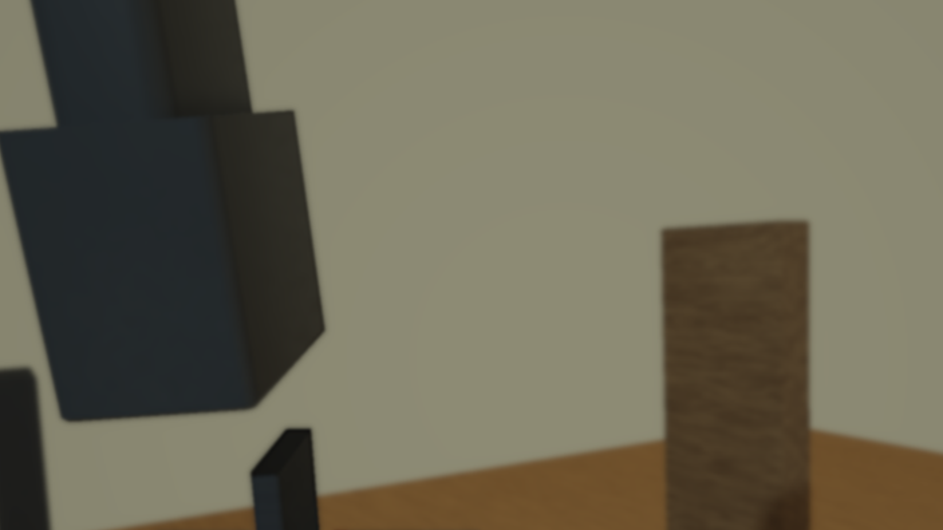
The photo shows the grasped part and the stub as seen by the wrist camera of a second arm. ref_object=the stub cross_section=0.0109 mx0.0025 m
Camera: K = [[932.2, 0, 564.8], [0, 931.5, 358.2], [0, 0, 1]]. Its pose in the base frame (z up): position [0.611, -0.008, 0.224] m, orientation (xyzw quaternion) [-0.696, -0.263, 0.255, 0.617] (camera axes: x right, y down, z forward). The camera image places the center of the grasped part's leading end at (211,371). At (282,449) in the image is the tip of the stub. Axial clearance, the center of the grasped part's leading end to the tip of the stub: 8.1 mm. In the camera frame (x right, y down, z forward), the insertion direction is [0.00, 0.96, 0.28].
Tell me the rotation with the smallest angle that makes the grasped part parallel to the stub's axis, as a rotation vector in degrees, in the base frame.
[-3, 3, 1]
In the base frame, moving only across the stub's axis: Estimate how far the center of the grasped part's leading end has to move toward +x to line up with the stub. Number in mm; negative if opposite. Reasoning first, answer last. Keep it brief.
Move to the right ≈ 5.0 mm, along [0.46, 0.89, 0.03]
Move further from the camera ≈ 1.7 mm, along [-0.88, 0.45, 0.17]
x: 5.0 × 0.46 + 1.7 × -0.88 = 0.8 mm
=> 0.8
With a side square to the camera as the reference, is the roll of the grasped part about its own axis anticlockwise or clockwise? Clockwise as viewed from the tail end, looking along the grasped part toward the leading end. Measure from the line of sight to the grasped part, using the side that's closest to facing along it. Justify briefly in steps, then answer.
Across its leading end, its midline runs from (125,377) to (298,365)
Square to the camera, that would run from (117,386) to (300,357)
So it's rolled about 21° clockwise
=> clockwise
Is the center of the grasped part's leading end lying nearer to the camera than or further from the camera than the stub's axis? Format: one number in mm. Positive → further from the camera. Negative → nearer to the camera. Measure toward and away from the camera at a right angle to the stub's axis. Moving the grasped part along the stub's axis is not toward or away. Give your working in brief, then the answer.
Leading end at (211,371), stub at (282,449)
Gap along the axis ≈ 8.1 mm
Pushed straight on, it lands at (221,463)
Its miss has a component of 6.9 px nearer to the camera
Scale that way ≈ 4.17 px/mm
Offset = 6.9 / 4.17 = 1.7 mm
=> -1.7
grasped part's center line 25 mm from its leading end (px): (153,49)
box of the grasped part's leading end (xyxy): [55, 331, 328, 425]
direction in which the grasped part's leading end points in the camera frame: [0.07, 0.96, 0.28]
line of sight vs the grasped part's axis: 76 deg
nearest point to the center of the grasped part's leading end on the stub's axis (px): (274,360)
